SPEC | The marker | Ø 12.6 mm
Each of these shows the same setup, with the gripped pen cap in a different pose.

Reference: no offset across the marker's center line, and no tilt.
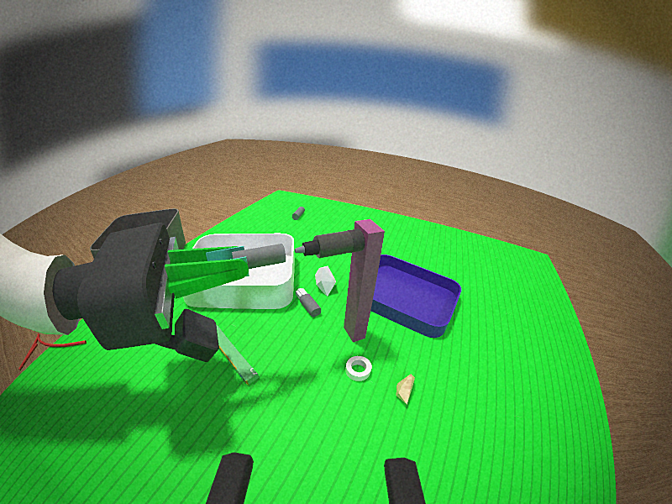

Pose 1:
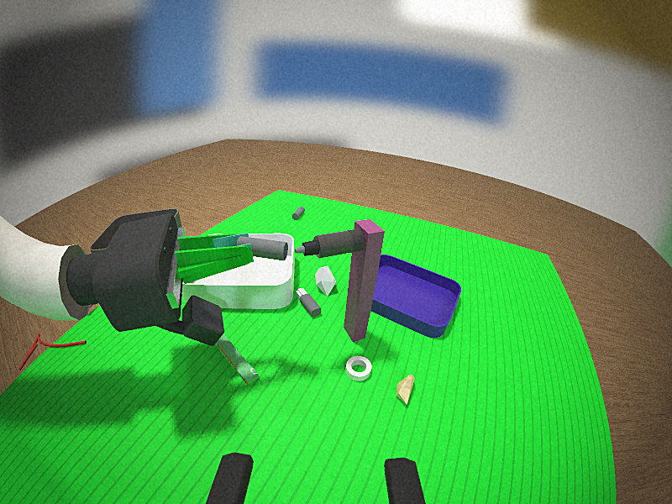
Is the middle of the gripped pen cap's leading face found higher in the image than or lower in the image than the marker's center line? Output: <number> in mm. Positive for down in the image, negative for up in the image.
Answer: -0.9
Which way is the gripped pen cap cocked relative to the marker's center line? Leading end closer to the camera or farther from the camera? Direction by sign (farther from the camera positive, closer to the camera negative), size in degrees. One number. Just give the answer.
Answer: -26
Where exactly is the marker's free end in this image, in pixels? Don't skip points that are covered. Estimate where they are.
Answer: (295, 250)

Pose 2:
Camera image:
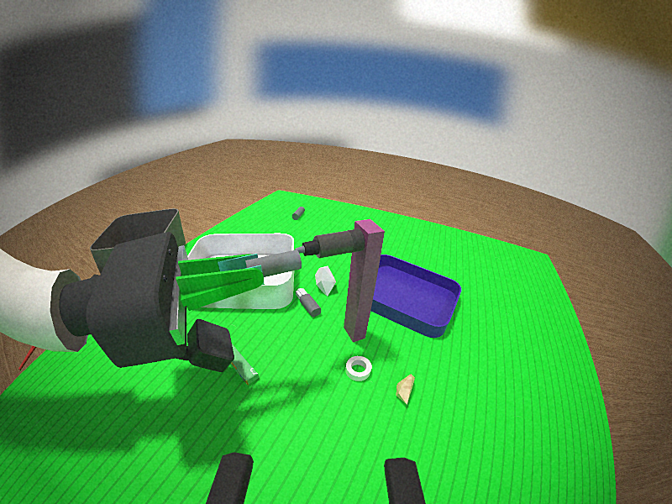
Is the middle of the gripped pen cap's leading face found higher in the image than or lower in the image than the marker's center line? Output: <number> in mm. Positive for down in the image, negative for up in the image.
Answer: 7.2
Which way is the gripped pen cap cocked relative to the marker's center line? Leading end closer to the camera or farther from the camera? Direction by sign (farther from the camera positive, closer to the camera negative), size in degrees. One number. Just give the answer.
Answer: -1
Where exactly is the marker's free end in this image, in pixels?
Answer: (295, 250)

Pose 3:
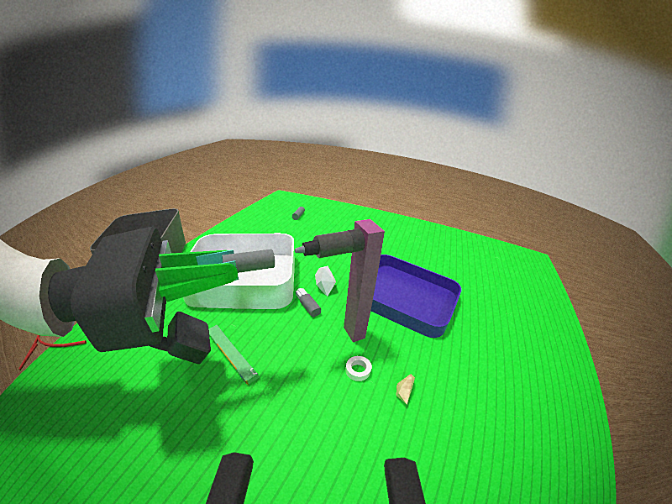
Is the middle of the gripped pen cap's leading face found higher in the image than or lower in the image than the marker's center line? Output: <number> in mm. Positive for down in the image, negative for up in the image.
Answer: 2.9
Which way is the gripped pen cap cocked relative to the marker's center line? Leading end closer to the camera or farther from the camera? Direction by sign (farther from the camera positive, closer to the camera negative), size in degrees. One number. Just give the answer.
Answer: 5
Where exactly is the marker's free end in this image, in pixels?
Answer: (295, 250)
